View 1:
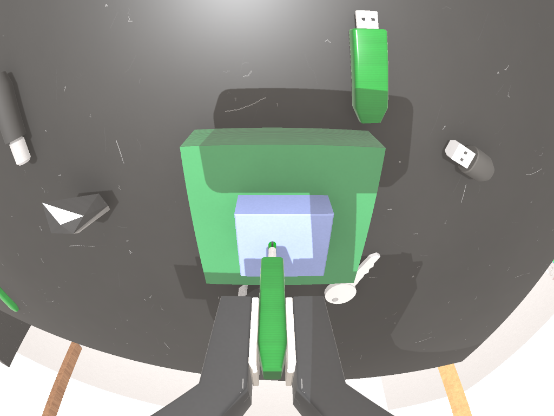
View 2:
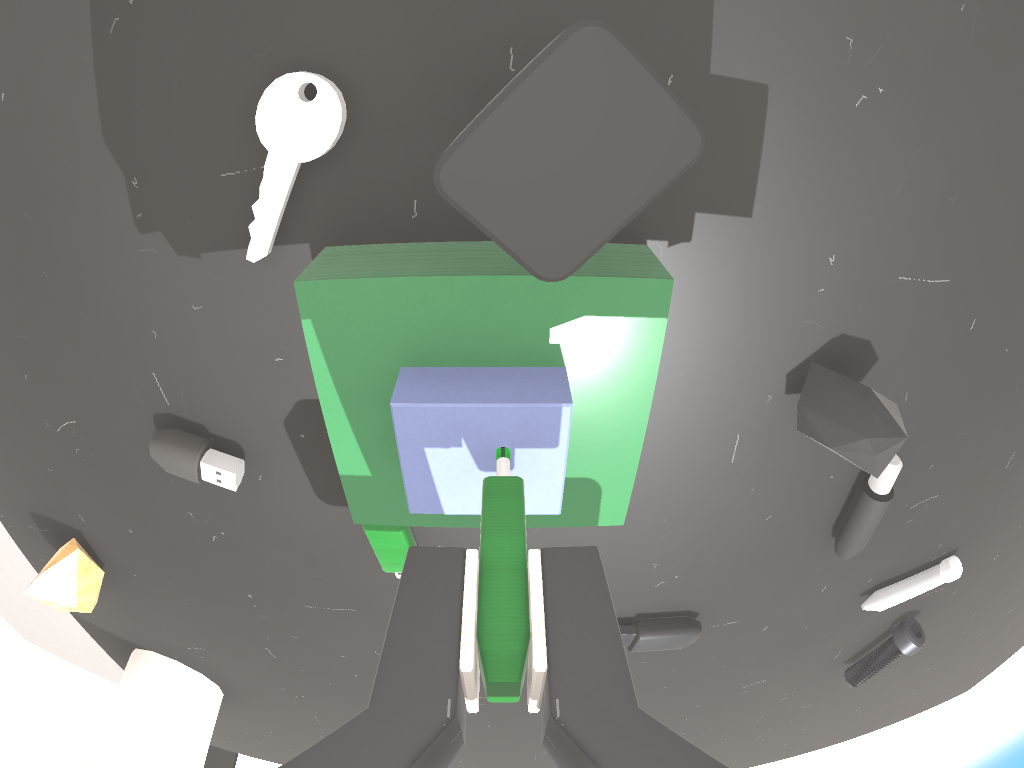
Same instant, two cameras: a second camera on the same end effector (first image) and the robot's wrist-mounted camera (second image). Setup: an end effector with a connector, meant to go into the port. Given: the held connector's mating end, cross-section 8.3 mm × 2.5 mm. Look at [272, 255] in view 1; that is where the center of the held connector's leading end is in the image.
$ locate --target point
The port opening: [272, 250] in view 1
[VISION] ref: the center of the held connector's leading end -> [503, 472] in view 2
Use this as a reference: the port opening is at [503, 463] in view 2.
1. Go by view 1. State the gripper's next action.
It's lined up and straight, so guide it straight in.
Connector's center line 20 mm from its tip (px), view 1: [272, 301]
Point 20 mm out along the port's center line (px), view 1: [272, 295]
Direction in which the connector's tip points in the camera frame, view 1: [0.00, -0.54, 0.84]
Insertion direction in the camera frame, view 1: [0.00, -0.54, 0.84]
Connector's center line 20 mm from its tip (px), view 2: [503, 559]
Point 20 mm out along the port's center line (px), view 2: [503, 547]
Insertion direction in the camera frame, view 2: [0.00, -0.55, 0.83]
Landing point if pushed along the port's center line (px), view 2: [503, 463]
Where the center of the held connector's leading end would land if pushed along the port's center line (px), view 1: [272, 250]
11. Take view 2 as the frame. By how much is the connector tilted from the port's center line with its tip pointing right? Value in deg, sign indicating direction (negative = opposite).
0
